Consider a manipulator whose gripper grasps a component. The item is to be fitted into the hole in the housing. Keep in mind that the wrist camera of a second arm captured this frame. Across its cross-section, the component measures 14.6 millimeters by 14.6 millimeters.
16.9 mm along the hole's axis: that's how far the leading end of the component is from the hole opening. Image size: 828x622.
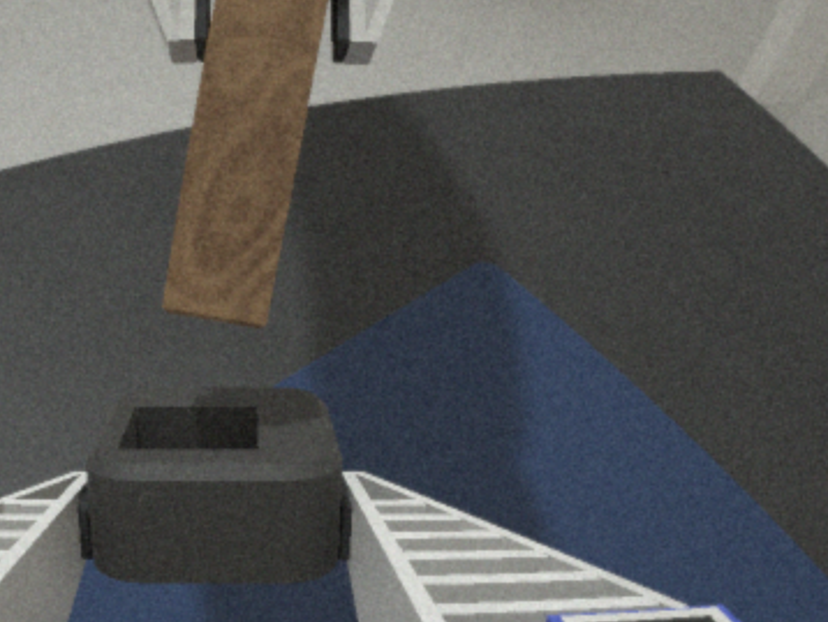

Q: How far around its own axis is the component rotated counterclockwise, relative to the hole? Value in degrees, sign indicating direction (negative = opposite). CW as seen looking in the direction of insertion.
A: 0
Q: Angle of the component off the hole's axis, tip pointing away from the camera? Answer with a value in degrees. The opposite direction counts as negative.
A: +1
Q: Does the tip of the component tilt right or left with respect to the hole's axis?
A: left
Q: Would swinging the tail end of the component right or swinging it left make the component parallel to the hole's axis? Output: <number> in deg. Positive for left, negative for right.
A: +10
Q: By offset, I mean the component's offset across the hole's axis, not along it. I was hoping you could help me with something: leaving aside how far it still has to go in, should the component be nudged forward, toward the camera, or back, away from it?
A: forward
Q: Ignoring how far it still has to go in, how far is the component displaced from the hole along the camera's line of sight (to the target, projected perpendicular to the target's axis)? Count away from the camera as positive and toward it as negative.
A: +2.9 mm
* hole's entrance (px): [191, 426]
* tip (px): [215, 311]
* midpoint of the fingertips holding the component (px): [271, 51]
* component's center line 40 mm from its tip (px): [263, 42]
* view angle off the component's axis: 78°
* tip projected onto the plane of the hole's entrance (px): [216, 420]
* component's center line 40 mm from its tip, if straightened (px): [213, 38]
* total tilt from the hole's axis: 10°
